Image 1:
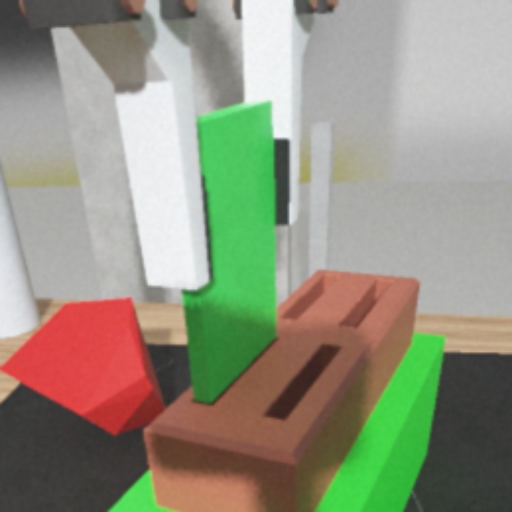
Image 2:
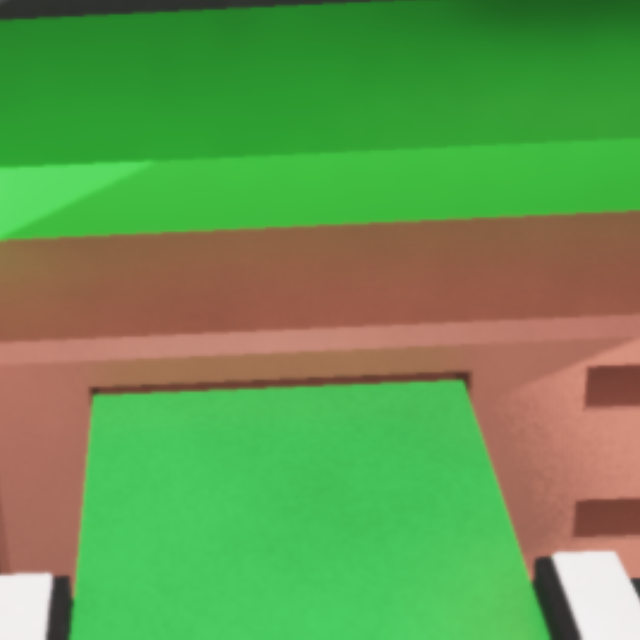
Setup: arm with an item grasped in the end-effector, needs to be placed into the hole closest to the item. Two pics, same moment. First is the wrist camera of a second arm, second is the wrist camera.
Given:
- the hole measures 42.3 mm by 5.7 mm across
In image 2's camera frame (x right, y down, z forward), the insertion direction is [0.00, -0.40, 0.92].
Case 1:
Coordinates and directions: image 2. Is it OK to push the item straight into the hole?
Yes. It's lined up and straight, so push it straight in.
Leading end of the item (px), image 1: (239, 366)
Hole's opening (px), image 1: (239, 366)
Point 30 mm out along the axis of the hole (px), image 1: (233, 250)
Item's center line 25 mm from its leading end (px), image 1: (233, 271)
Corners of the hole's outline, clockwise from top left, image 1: (191, 401), (261, 334), (279, 336), (211, 405)
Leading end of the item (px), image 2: (277, 404)
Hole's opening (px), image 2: (280, 402)
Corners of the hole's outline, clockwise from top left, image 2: (91, 389), (470, 373), (468, 414), (95, 430)
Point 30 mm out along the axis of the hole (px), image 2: (305, 606)
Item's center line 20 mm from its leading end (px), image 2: (292, 530)
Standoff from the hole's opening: 0.2 mm
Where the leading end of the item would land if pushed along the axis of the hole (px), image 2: (277, 402)
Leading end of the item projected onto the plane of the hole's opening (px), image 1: (239, 366)
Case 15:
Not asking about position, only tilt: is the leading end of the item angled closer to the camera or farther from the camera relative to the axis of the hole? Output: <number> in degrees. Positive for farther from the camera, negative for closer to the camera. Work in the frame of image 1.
0
